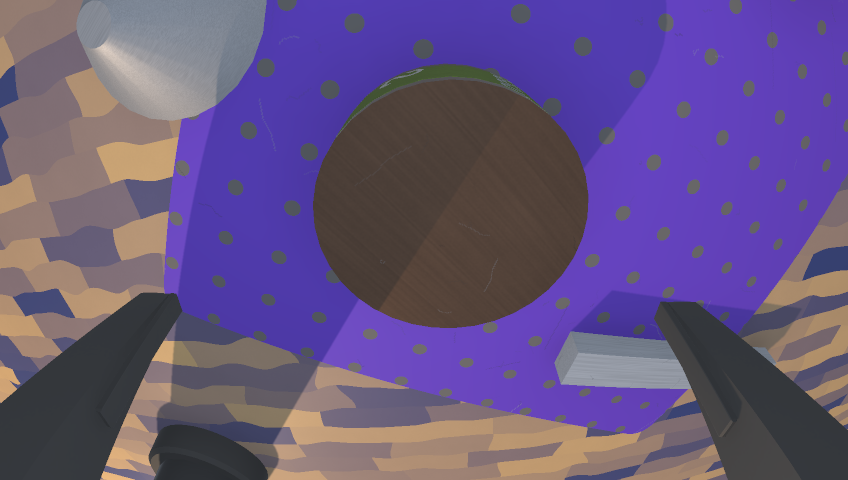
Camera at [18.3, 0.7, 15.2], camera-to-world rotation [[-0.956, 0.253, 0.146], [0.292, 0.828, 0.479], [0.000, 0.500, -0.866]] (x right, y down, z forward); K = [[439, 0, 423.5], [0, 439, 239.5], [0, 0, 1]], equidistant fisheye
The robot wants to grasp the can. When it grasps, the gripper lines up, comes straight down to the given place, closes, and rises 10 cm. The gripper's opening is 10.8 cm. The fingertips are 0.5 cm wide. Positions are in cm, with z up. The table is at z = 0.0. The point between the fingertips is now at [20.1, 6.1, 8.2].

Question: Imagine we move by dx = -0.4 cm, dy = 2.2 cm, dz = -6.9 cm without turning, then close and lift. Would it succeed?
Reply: Yes.

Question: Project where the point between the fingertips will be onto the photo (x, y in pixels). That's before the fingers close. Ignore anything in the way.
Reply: [449, 232]

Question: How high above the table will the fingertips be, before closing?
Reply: 1.3 cm

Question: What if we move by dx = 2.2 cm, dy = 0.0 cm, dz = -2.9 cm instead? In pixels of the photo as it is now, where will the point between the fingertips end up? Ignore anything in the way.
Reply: [343, 261]

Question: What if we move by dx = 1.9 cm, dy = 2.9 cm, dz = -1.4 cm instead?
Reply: [384, 371]
